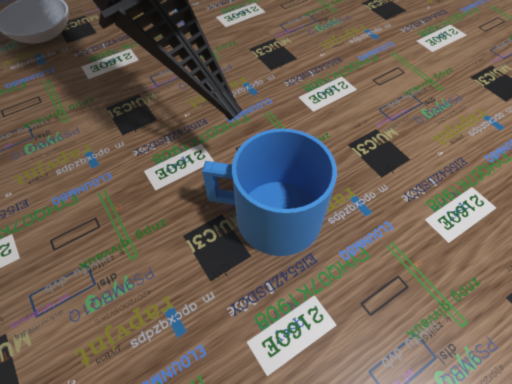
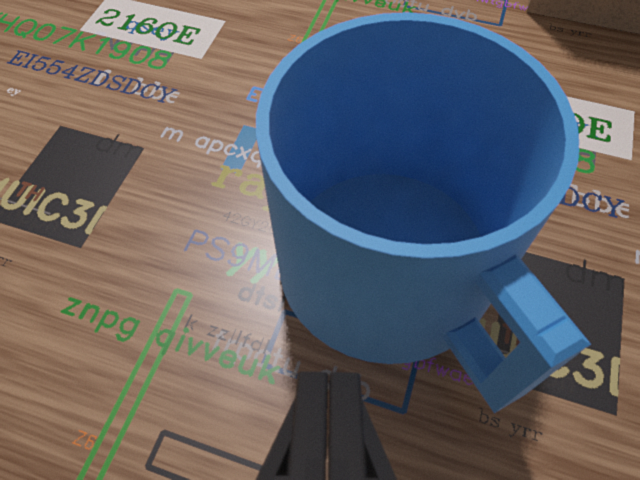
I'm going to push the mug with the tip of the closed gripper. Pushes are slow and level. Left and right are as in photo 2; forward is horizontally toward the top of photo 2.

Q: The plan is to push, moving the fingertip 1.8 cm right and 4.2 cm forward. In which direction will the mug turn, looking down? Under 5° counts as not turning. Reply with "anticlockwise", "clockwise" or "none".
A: none

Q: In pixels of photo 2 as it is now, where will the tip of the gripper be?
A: [396, 222]

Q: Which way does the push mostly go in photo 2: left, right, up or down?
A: up

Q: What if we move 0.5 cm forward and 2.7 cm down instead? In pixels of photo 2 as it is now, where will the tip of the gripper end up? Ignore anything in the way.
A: [327, 398]

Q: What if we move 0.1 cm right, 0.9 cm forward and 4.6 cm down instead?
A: [331, 400]

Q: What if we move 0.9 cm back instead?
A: [328, 436]

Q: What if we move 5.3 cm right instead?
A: [576, 390]
